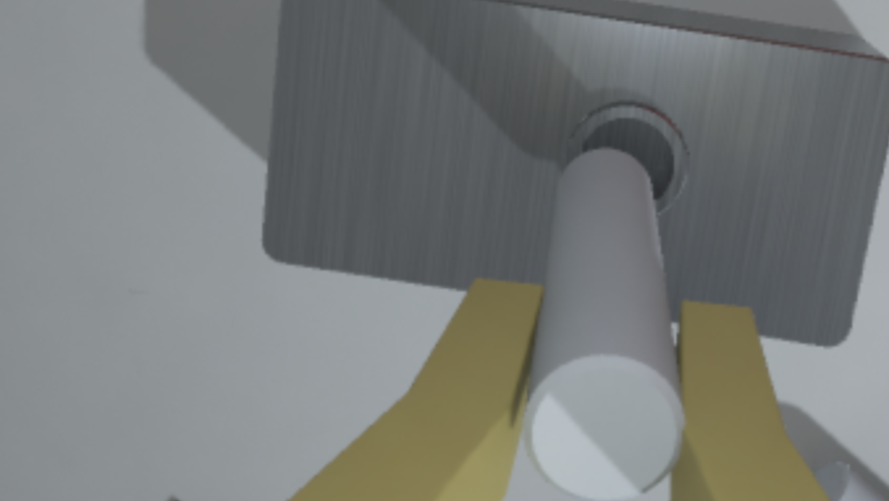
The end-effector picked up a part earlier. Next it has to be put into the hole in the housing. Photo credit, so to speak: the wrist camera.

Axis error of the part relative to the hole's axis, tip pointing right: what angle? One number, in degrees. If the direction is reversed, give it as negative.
-3.6
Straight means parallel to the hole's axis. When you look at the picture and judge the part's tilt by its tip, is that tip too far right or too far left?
The tip is too far left.
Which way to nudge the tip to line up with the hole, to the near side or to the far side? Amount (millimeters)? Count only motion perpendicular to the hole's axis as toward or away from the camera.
3.8 mm to the near side
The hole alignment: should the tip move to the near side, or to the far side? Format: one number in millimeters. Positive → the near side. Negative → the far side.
3.8
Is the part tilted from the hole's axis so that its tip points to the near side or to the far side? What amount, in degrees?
0.6 deg to the near side
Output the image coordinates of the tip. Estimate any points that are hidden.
(604, 192)
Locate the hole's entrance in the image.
(626, 164)
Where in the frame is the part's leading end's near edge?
(612, 153)
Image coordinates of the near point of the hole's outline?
(635, 118)
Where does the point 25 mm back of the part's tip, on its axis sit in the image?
(604, 241)
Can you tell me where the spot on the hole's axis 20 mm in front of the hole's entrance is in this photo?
(621, 195)
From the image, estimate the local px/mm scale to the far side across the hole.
5.4
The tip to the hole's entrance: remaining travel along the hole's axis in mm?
Can't tell exactly from nearly end-on: roughly 0 to 13 mm. A side view would settle it.
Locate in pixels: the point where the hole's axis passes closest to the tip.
(624, 174)
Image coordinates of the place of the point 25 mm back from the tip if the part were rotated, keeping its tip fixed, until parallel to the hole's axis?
(594, 238)
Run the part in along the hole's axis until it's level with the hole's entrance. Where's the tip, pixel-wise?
(607, 181)
